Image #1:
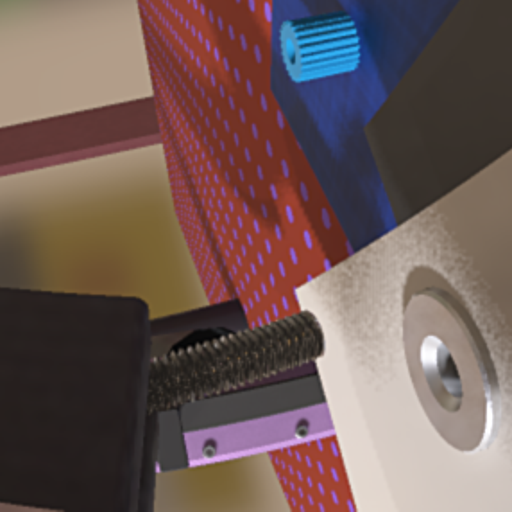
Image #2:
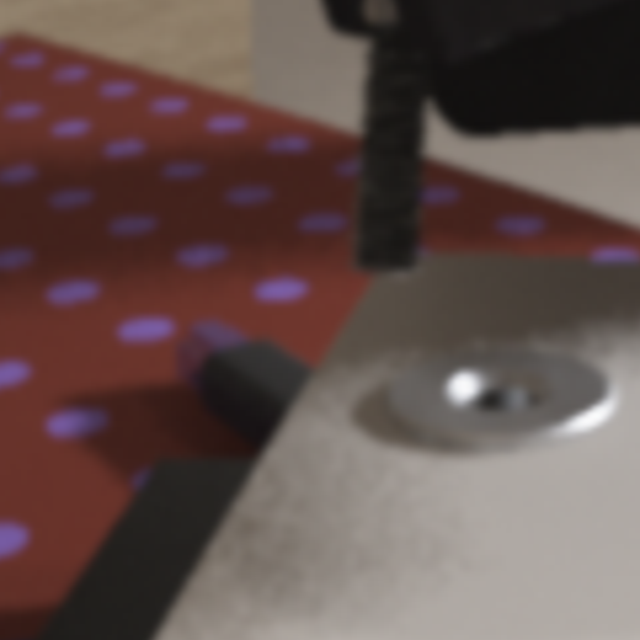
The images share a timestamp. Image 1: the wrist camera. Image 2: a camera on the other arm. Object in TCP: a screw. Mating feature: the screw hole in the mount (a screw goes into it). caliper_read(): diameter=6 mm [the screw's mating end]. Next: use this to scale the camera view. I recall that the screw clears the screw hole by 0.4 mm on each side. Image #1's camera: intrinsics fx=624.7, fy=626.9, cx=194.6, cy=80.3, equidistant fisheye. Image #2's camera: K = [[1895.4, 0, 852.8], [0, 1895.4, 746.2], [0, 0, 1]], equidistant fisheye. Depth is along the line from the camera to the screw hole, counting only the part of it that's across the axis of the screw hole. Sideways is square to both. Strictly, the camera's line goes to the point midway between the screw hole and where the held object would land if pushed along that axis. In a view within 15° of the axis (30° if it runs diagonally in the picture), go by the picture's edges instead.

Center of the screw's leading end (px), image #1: (314, 333)
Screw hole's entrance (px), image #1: (441, 374)
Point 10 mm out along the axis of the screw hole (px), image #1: (359, 405)
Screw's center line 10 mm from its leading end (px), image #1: (232, 361)
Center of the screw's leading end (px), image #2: (384, 269)
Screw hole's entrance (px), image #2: (500, 389)
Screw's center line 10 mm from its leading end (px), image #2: (392, 150)
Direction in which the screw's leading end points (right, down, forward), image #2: [-0.12, 0.90, 0.41]
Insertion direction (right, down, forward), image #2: [-0.07, 0.84, 0.54]
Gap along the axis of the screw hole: 11.9 mm
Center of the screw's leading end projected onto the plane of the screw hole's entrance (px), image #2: (389, 401)
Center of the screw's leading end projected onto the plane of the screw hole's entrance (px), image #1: (407, 302)
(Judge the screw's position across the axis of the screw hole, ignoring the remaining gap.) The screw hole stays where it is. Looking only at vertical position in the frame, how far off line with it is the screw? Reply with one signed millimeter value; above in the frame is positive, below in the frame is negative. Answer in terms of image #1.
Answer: +9.4 mm
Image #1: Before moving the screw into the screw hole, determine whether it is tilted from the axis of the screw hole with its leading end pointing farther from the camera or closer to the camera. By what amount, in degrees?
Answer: 8° farther
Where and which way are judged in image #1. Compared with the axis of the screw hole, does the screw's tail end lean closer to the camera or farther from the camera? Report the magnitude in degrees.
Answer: 8° closer
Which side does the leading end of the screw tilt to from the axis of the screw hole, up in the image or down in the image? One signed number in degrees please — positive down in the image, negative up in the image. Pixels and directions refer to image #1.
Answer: -4
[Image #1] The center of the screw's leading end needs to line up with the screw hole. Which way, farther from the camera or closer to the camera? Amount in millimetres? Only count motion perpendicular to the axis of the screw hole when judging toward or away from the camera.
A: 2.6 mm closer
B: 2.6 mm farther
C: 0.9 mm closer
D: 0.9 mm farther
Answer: A
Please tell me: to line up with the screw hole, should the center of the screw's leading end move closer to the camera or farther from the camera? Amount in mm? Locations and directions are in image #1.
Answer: 2.6 mm closer
